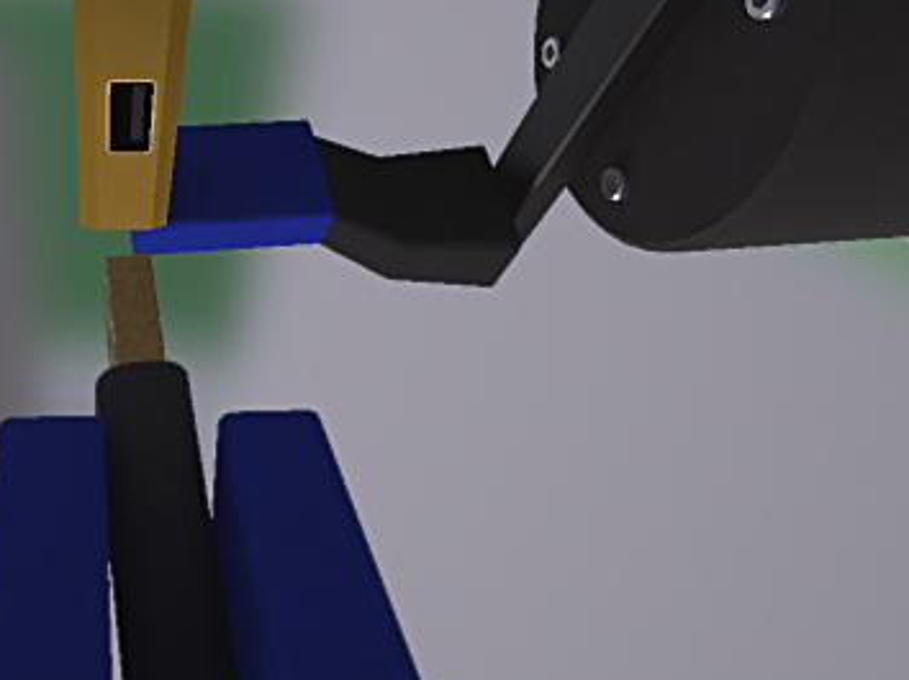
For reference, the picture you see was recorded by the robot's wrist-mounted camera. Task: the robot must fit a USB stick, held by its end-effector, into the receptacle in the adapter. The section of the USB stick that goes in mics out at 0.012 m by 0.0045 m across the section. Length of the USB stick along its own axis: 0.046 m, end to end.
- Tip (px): (125, 285)
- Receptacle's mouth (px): (130, 118)
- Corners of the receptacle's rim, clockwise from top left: (109, 81), (154, 81), (149, 151), (108, 152)
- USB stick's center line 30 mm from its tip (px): (164, 586)
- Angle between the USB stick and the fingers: 31 deg
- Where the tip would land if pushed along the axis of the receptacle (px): (118, 101)

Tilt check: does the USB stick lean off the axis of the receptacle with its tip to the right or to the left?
Left

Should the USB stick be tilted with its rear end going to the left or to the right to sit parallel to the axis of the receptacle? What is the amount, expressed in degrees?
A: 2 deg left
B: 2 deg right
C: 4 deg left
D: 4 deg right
C

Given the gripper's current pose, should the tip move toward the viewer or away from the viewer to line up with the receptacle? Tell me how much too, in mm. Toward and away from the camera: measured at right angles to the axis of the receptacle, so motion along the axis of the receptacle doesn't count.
Away, 3.1 mm
